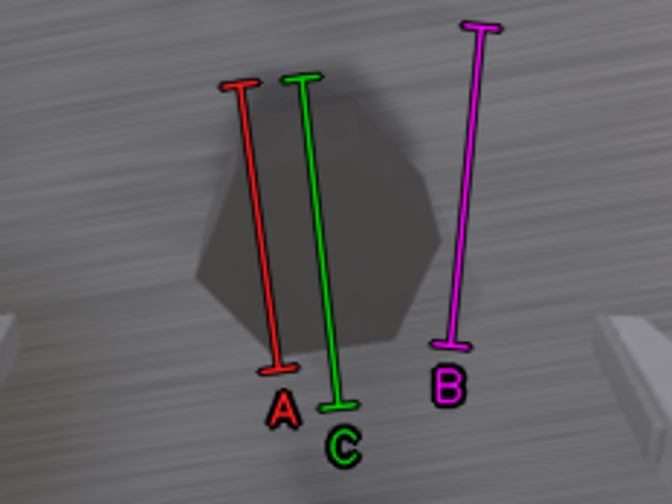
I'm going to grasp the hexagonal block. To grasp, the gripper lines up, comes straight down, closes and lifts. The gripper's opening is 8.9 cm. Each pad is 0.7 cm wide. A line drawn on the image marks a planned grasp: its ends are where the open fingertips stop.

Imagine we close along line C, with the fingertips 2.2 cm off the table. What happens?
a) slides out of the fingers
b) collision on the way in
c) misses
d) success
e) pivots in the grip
d
